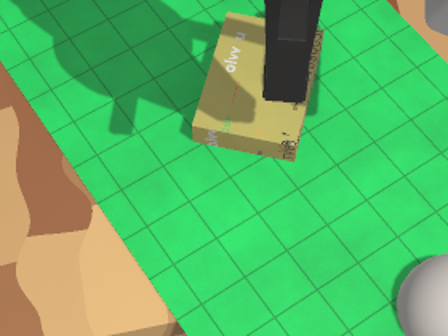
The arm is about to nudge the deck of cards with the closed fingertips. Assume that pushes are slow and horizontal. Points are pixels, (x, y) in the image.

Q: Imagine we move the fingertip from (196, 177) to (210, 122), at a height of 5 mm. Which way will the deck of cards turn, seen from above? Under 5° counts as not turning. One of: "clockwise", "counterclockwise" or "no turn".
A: clockwise
